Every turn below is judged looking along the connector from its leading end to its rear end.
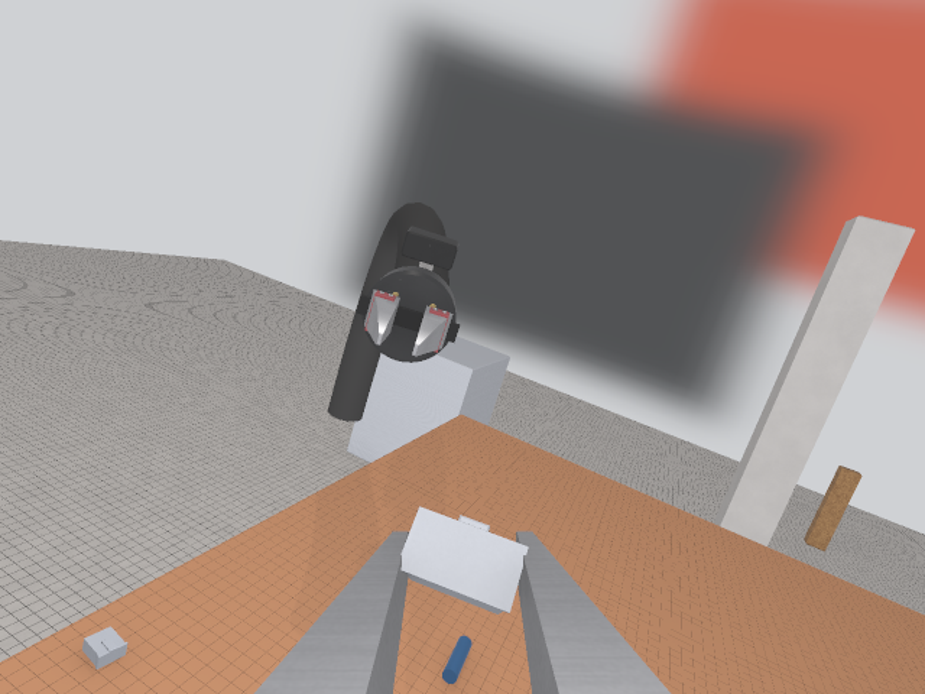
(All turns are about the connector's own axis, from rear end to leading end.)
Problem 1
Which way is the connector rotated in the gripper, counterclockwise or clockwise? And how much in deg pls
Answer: counterclockwise, 20 deg

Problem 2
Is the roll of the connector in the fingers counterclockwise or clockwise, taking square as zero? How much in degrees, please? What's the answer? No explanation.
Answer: counterclockwise, 20 deg
